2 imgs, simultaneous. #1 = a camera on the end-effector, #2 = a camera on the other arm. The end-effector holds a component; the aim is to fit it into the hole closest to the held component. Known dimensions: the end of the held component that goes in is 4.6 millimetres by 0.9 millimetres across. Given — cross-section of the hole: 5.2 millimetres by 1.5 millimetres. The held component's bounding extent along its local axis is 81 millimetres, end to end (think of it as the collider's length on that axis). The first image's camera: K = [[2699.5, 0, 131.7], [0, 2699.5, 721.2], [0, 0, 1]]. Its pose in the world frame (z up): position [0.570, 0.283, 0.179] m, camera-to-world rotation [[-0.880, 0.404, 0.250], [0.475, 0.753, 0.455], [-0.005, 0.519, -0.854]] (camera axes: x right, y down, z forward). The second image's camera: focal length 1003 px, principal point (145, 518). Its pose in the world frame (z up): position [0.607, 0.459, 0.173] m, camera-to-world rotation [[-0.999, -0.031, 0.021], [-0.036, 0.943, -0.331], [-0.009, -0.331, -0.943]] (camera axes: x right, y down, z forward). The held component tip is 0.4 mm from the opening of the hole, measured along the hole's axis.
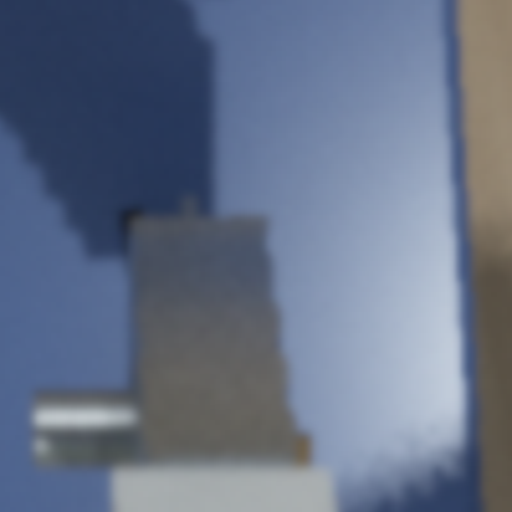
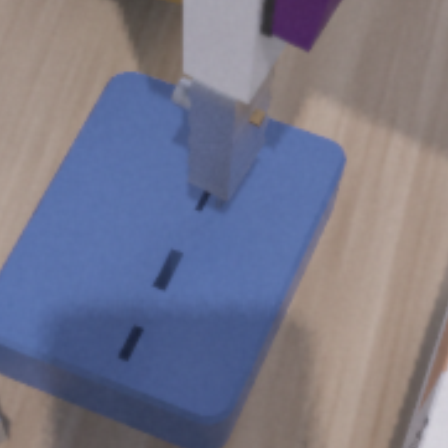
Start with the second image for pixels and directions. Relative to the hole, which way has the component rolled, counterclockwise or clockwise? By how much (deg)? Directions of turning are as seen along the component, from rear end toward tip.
7° clockwise

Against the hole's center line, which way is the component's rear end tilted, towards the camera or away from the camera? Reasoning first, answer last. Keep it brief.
If it were straight, the component would be seen about 37° from end-on
It's seen about 31° from end-on
Its rear end leans 37 - 31 = 6° towards the camera, so its tip points away from the camera
Final answer: towards
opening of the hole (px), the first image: (134, 247)
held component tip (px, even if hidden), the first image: (187, 224)
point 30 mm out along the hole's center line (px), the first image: (132, 448)
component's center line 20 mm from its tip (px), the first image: (202, 381)
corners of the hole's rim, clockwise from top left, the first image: (119, 210), (141, 207), (150, 283), (128, 285)
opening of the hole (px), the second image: (203, 200)
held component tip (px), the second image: (223, 200)
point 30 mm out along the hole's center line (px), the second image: (211, 81)
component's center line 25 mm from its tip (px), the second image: (230, 117)
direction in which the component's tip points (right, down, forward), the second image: [0.03, 0.23, 0.97]
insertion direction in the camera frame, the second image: [0.01, 0.33, 0.94]
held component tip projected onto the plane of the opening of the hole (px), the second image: (223, 201)
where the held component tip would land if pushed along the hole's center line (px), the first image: (187, 222)

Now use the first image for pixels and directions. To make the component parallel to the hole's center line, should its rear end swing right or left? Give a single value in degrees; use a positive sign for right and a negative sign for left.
-2
